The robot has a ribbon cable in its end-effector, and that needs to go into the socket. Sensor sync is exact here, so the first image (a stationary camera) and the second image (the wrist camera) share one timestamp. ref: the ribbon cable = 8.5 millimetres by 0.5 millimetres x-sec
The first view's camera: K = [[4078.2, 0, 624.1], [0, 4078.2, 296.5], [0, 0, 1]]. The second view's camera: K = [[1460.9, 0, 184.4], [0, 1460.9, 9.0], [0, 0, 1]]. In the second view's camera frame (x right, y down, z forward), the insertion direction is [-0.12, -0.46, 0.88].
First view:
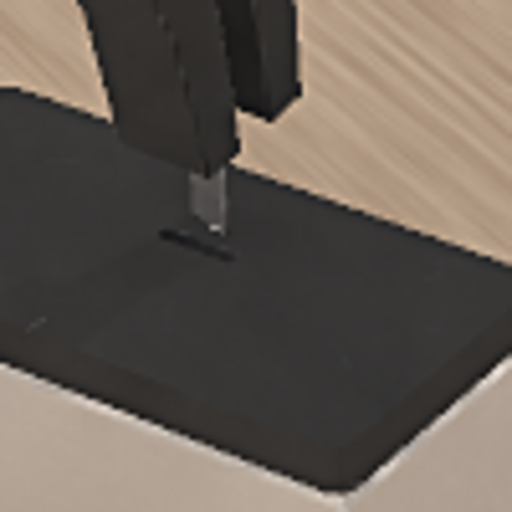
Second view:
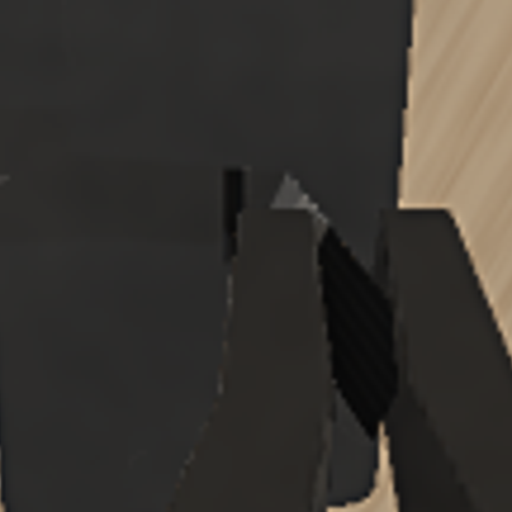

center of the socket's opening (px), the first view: [198, 244]
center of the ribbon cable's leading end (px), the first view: [211, 223]
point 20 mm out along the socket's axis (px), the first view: [182, 95]
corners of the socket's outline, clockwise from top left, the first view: [159, 235], [169, 228], [236, 253], [227, 260]
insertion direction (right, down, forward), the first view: [0.03, 0.82, 0.57]
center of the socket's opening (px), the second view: [235, 215]
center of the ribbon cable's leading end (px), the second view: [270, 215]
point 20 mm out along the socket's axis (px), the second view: [272, 363]
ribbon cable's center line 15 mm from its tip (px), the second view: [331, 300]
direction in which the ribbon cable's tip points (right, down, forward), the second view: [-0.27, -0.33, 0.90]
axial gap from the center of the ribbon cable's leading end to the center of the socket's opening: 0.9 mm
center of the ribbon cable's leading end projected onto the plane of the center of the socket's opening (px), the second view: [268, 209]
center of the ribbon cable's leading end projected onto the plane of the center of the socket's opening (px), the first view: [212, 230]
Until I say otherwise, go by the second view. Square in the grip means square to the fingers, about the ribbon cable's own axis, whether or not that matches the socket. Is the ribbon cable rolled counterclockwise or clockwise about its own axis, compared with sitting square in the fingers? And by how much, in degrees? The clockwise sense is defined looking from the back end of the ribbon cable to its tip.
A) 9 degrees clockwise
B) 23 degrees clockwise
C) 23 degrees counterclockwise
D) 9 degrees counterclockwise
B
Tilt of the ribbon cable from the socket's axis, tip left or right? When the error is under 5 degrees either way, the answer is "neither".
left
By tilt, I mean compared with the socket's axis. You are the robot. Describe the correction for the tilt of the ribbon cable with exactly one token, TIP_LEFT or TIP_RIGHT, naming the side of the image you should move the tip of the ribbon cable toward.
TIP_RIGHT
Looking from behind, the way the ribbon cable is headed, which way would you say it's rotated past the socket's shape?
Clockwise.
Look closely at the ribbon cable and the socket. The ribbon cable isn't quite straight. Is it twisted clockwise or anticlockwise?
clockwise
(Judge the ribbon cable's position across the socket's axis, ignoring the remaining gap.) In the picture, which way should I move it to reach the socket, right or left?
left
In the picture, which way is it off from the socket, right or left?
right
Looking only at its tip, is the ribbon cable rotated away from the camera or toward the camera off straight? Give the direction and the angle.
Away from the camera, 4°
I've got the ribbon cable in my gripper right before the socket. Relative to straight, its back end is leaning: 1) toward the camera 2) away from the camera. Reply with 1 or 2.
1
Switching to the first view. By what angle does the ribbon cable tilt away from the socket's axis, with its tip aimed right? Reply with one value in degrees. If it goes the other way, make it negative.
-1
